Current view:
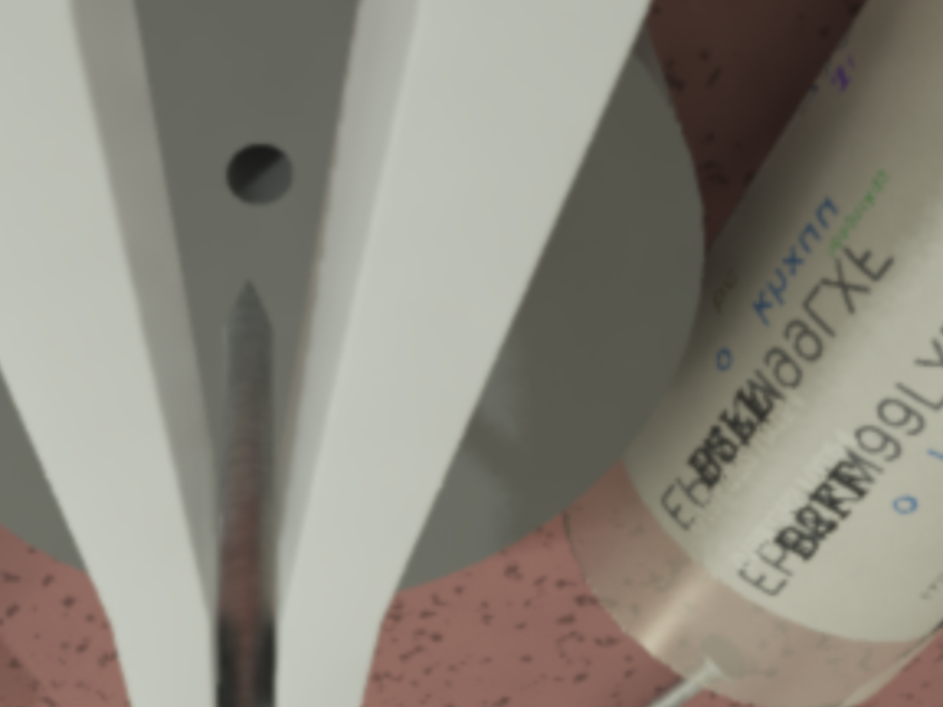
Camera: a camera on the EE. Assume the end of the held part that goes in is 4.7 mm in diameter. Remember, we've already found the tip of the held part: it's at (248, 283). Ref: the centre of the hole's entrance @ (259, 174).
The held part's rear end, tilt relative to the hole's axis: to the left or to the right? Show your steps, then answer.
Tip at (248, 283)
30 mm back along its center line: (247, 509)
If it were straight, that would be at (258, 504)
The difference has a component of 11.9 px to the left
At about 11.58 px/mm, that's 11.9 / 11.58 = 1.0 mm
Its rear end leans asin(1.0 / 30) = 2° that way, so its tip points to the right
So: Left

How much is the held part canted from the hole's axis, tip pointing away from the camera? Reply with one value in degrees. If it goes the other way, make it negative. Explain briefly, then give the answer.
If it were straight, the held part would be seen about 37° from end-on
It's seen about 38° from end-on
Its rear end leans 38 - 37 = 1° further from the camera, so its tip points nearer to the camera
So: -1

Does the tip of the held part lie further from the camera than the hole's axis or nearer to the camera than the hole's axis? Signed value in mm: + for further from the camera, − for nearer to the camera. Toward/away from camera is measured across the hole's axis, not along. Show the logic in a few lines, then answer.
Tip at (248, 283), hole at (259, 174)
Gap along the axis ≈ 11.7 mm
Pushed straight in, it lands at (245, 210)
Its miss has a component of 34.4 px further from the camera
Scale that way ≈ 8.87 px/mm
Offset = 34.4 / 8.87 = 3.9 mm
So: 3.9
